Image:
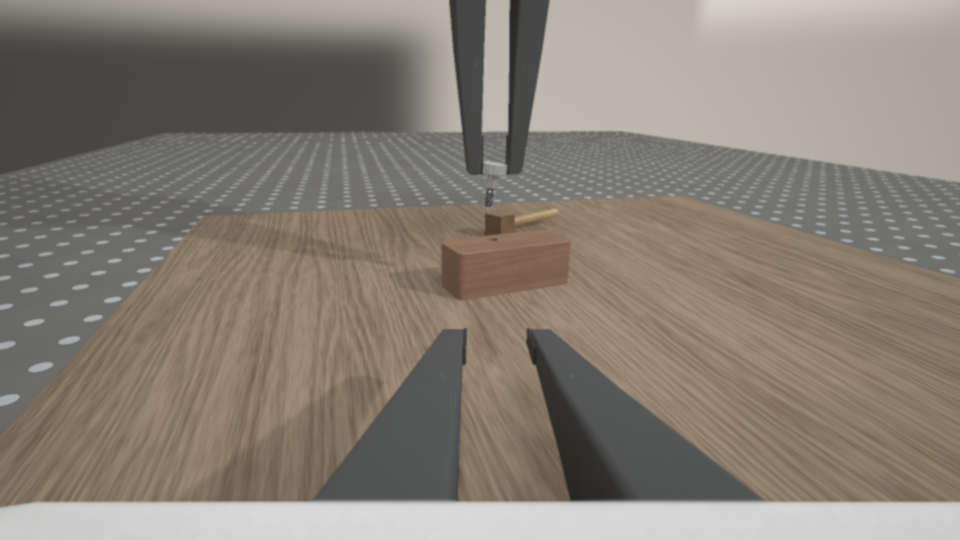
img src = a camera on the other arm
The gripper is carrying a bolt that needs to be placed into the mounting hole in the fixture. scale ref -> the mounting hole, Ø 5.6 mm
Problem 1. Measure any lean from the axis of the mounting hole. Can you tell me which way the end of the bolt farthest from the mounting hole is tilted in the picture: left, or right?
Right

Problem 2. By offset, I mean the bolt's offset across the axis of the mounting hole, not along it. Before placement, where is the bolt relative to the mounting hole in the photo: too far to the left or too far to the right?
It's too far to the left.

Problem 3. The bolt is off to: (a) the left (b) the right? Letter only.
a
